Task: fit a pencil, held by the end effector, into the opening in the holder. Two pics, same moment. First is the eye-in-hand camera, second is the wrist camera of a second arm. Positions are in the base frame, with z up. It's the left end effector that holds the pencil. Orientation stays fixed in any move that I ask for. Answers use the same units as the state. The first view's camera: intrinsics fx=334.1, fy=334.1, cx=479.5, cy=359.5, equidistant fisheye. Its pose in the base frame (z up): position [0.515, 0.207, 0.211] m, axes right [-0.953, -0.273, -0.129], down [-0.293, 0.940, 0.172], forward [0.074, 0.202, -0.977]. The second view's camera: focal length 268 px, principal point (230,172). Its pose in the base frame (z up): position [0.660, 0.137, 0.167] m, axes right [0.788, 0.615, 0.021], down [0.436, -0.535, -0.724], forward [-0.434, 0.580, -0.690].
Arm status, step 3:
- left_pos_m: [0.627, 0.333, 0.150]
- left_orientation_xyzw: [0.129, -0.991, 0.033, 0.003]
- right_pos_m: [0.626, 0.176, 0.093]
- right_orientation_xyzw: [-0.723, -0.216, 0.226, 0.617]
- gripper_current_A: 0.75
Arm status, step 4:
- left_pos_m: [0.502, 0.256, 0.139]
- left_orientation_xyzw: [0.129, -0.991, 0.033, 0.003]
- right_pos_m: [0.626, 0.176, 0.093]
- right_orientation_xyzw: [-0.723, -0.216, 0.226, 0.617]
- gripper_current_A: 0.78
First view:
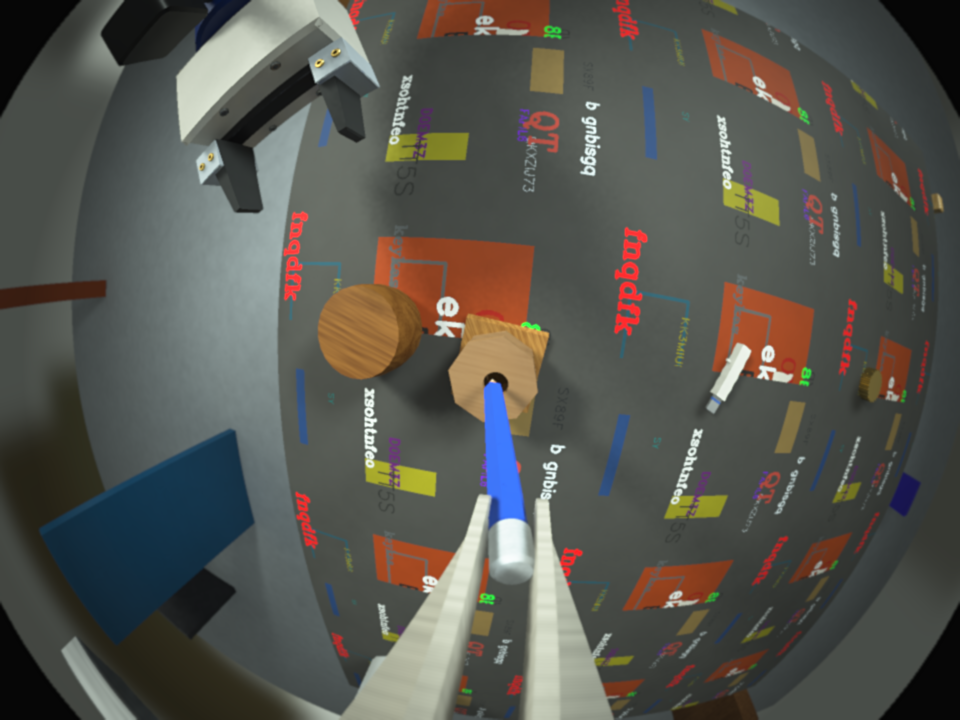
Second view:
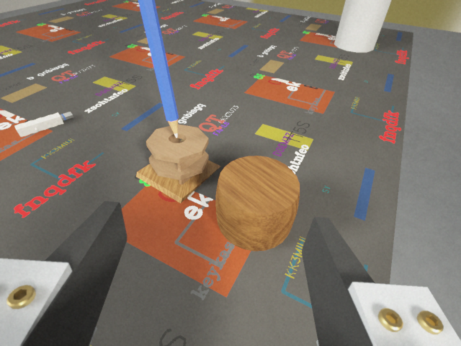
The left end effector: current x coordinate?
0.502

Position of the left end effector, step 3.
[0.627, 0.333, 0.150]

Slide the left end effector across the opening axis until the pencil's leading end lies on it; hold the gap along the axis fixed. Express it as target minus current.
[-0.002, 0.003, 0.000]
